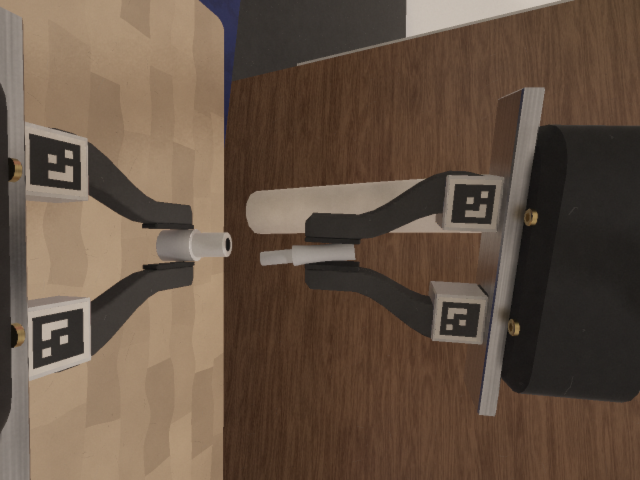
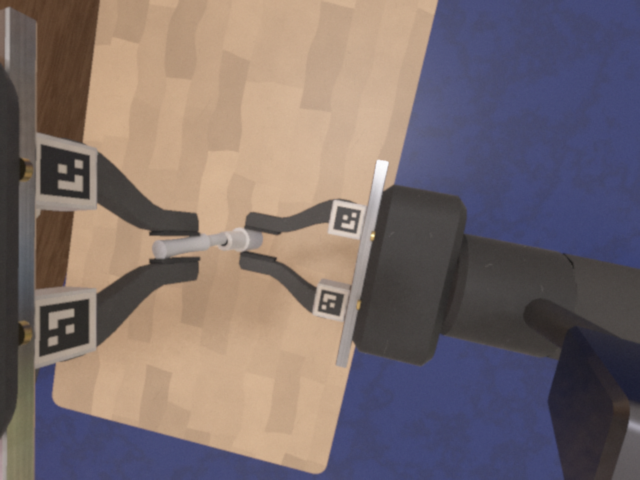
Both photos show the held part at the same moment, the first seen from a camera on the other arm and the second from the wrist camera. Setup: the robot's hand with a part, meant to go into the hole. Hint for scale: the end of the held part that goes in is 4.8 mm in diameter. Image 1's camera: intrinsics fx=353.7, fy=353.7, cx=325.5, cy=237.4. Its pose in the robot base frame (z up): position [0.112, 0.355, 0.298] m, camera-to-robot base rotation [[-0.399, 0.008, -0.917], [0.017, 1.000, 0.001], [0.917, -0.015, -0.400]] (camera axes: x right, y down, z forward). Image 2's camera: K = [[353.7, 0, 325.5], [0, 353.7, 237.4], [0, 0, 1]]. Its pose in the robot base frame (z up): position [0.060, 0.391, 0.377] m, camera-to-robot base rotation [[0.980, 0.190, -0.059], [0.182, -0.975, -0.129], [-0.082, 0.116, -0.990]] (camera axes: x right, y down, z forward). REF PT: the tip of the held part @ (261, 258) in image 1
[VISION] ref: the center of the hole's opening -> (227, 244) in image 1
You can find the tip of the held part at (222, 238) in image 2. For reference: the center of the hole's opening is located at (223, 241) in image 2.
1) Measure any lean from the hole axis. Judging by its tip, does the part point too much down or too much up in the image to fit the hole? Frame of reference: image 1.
down
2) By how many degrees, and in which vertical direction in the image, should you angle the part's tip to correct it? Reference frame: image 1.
4.7° up
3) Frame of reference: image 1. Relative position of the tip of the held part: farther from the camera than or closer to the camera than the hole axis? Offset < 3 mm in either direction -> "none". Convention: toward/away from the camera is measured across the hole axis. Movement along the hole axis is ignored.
Closer
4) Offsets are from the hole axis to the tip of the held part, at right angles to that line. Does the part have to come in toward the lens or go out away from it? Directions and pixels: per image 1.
out
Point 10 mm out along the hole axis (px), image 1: (252, 244)
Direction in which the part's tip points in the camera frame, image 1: [-0.99, 0.10, 0.07]
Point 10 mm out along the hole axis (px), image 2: (209, 242)
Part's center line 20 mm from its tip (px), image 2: (187, 244)
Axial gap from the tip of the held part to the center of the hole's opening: 16.9 mm
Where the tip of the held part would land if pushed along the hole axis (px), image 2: (245, 236)
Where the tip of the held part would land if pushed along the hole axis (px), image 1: (215, 259)
